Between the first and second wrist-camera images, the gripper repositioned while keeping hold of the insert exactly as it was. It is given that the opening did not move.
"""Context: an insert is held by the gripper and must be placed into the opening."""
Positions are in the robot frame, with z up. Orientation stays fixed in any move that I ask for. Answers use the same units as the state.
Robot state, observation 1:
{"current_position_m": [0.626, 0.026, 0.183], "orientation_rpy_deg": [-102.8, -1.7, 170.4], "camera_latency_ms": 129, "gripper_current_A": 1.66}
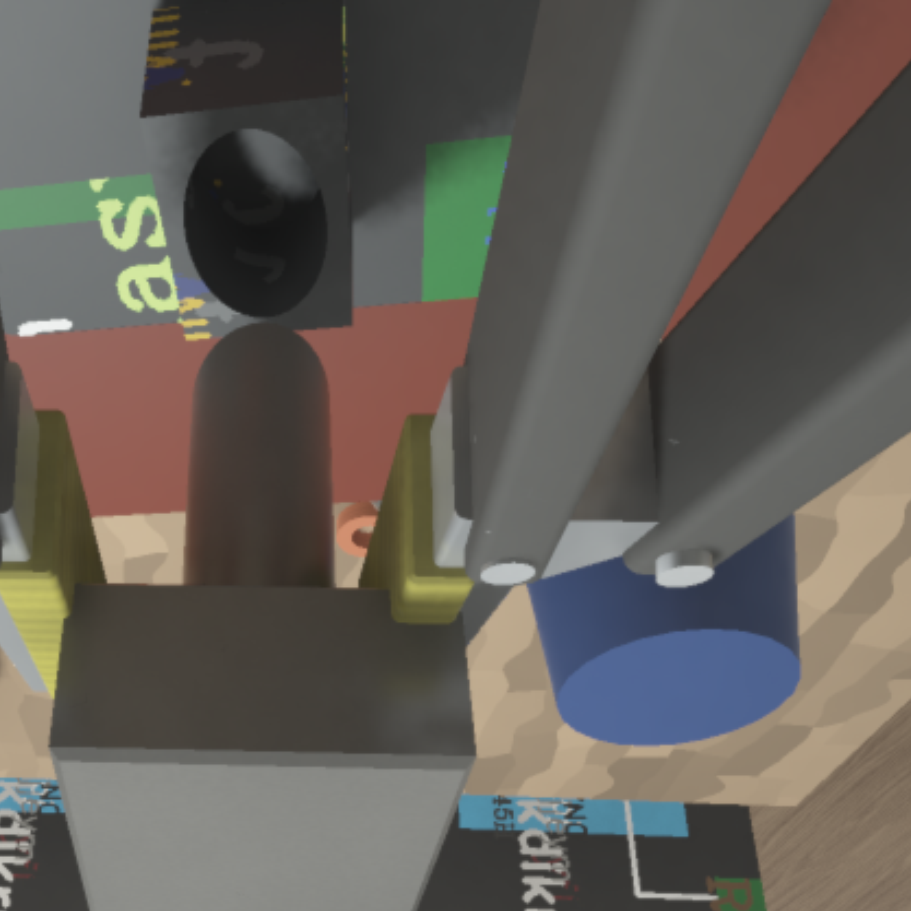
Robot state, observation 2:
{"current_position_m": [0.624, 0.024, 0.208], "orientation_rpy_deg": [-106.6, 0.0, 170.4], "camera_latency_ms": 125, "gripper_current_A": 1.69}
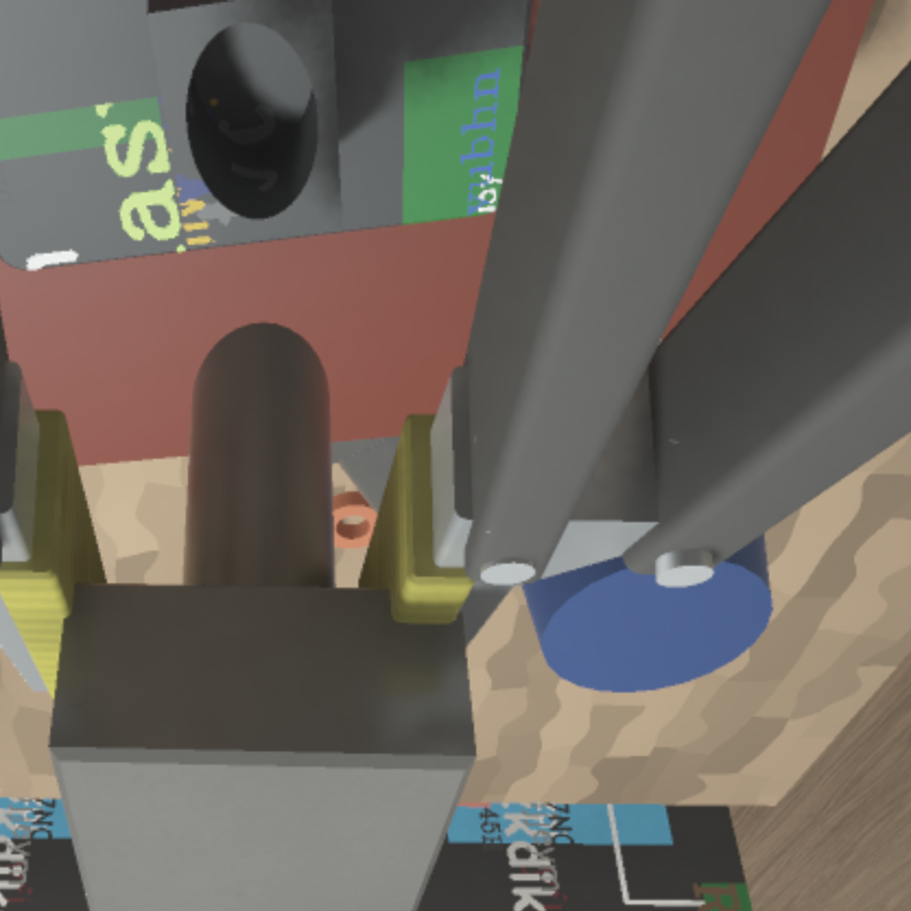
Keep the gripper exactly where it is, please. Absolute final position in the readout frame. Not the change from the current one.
[0.624, 0.024, 0.208]
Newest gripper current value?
1.69 A
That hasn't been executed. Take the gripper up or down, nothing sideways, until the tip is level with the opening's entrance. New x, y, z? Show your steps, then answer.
Now at [0.624, 0.024, 0.208]
Move by [0.000, 0.000, -0.044]
x: 0.624 + 0.000 = 0.624
y: 0.024 + 0.000 = 0.024
z: 0.208 - 0.044 = 0.164
Final answer: [0.624, 0.024, 0.164]
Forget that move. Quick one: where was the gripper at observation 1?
[0.626, 0.026, 0.183]
